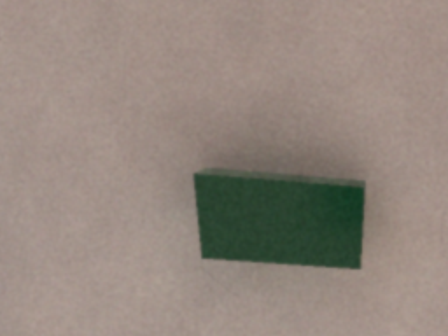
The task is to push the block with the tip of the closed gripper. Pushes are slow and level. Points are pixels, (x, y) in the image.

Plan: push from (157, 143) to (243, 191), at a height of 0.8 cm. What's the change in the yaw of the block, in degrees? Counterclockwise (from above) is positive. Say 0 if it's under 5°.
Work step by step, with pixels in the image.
In the image, it goes mostly right.
The center of mass is at (284, 219).
The push's line passes through the center of mass.
Pushing right, through the center of mass, slides it with almost no turn.
Answer: 0
